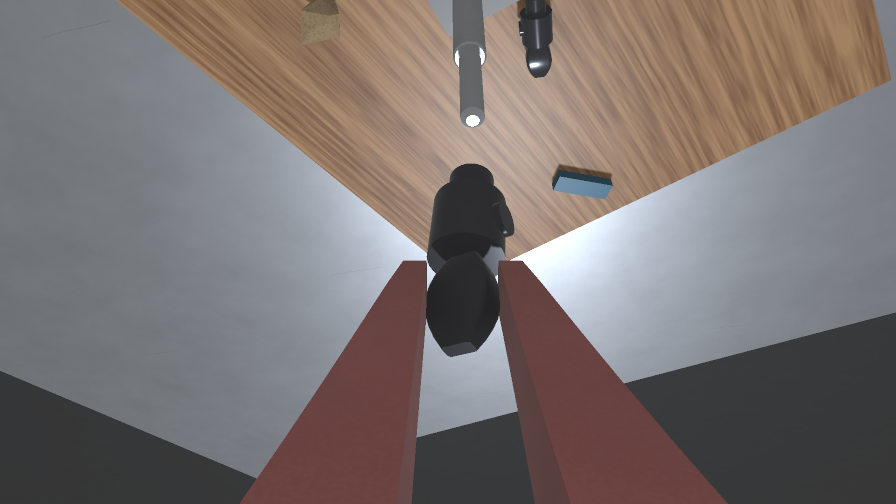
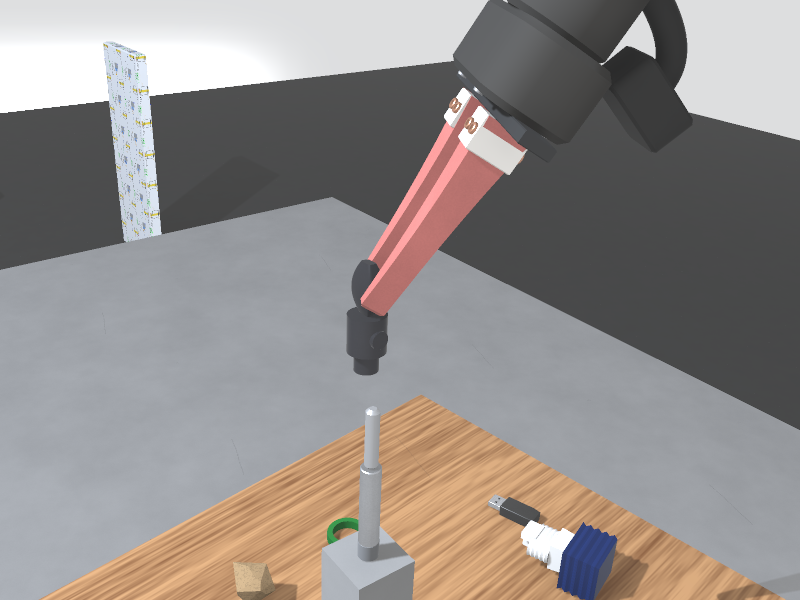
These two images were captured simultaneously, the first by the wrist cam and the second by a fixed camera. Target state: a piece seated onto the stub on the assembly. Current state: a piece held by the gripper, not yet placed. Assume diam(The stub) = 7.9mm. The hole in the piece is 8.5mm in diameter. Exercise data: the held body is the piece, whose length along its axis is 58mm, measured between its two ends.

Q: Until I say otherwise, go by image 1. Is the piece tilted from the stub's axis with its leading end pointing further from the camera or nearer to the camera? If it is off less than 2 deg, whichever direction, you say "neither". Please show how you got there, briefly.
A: Leading end at [471, 179]
50 mm back along its center line: [461, 319]
If it were straight, that would be at [477, 320]
The difference has a component of 1.0 px nearer to the camera
At about 2.37 px/mm, that's 1.0 / 2.37 = 0.4 mm
Its back end leans asin(0.4 / 50) = 0° that way
Final answer: neither
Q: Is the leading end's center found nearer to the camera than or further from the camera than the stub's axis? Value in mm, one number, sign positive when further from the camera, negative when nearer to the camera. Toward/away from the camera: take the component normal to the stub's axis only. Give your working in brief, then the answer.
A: Image 1: leading end at [471, 179], stub at [472, 120]
Image 2: leading end at [366, 370], stub at [373, 408]
Let g be the gap along the axis, d the offset away from image 1's camera, and s the offset to the right in image 1
s ≈ -1.1 mm
In image 1 it looks 17.0 mm out along the axis: 0.59 g + 0.81 d = 17.0
In image 2 it looks 19.3 mm out along the axis: 0.83 g - 0.11 d - 0.55 s = 19.3
Solving: g = 23.1 mm, d = 4.2 mm
Final answer: +4.2
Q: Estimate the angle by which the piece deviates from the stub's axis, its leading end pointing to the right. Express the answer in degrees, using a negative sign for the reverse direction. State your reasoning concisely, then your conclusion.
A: Leading end at [471, 179]
50 mm back along its center line: [461, 319]
If it were straight, that would be at [477, 320]
The difference has a component of 15.7 px to the left
At about 4.18 px/mm, that's 15.7 / 4.18 = 3.8 mm
Its back end leans asin(3.8 / 50) = 4° that way, so its leading end points to the right
Final answer: +4
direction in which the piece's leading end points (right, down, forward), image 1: [0.08, -0.75, 0.66]
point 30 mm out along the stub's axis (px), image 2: [374, 358]
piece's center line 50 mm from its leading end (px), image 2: [368, 278]
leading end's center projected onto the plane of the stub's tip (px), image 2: [364, 407]
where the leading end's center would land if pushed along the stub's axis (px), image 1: [469, 131]
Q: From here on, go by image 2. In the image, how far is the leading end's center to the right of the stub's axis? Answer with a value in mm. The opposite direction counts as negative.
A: -4.3
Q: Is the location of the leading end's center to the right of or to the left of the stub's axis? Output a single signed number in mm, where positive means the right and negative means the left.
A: -4.3
